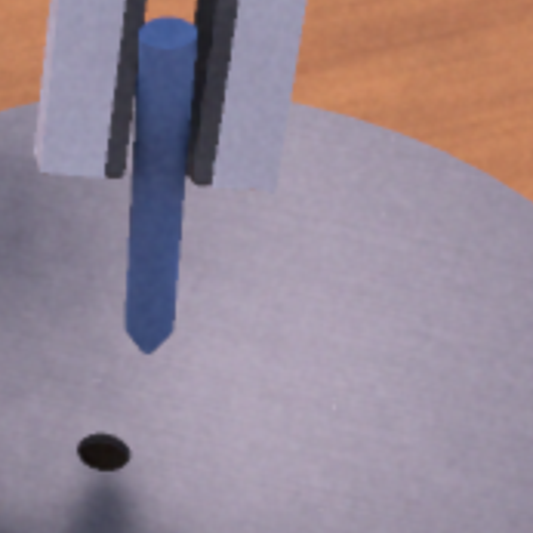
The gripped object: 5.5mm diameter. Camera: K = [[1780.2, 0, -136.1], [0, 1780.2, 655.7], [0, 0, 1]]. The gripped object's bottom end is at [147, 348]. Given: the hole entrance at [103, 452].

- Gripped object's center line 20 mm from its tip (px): [157, 201]
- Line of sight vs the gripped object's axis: 49°
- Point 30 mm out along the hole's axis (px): [146, 244]
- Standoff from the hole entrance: 11.9 mm
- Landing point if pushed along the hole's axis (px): [131, 425]

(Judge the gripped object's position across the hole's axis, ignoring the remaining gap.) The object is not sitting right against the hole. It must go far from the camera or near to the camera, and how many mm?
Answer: Near to the camera, by 5.3 mm.

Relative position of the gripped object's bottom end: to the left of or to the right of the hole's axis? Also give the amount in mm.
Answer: 2.5 mm right

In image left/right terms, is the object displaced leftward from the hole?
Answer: No

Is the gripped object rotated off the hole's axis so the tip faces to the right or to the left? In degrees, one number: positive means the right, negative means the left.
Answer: 7

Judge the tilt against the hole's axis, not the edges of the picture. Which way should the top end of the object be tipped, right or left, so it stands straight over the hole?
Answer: It should be tipped right.
